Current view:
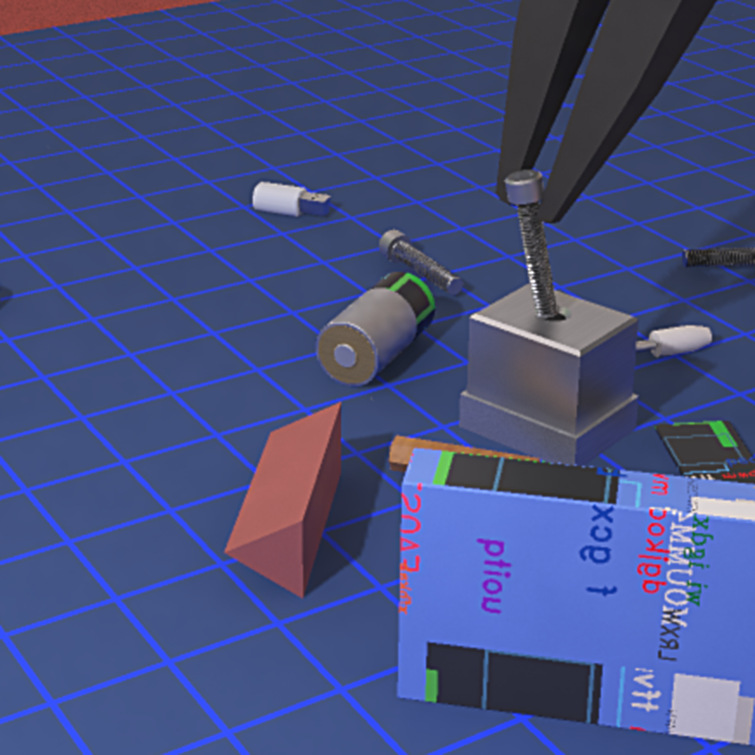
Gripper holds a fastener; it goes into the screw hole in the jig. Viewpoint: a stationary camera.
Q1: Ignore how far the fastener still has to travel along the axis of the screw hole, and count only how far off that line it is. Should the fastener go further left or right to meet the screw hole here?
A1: right
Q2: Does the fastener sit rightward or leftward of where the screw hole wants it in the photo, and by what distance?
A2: Leftward, 2 mm
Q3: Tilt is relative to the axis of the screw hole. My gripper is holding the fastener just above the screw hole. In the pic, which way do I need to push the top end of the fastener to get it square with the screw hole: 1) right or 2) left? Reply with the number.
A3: 1
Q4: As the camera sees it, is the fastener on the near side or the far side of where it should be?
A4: the near side
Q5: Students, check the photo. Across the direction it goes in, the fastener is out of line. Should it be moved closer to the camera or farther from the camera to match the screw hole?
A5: Farther
